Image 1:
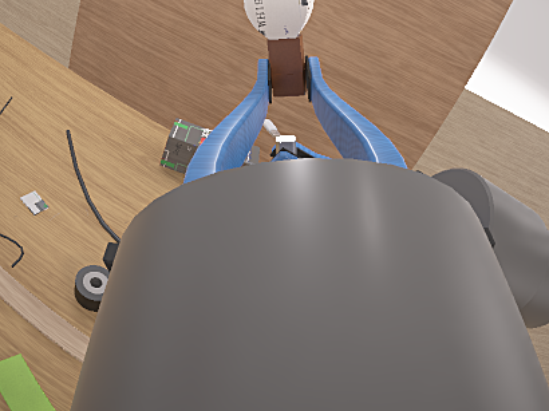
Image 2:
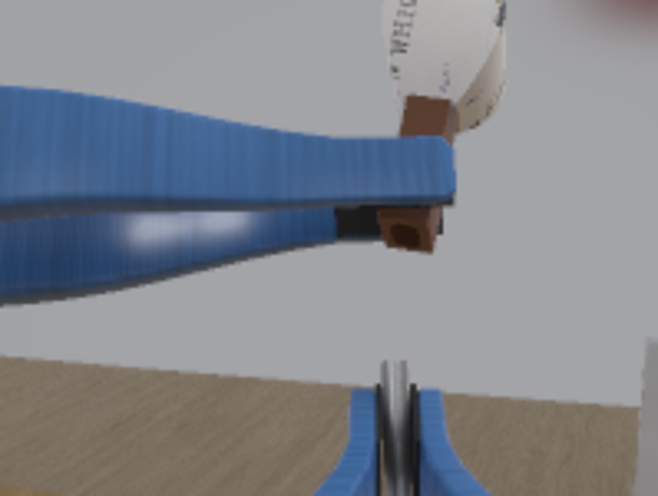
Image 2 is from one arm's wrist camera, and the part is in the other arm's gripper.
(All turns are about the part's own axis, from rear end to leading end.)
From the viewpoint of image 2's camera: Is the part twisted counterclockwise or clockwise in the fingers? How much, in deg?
counterclockwise, 11.4°
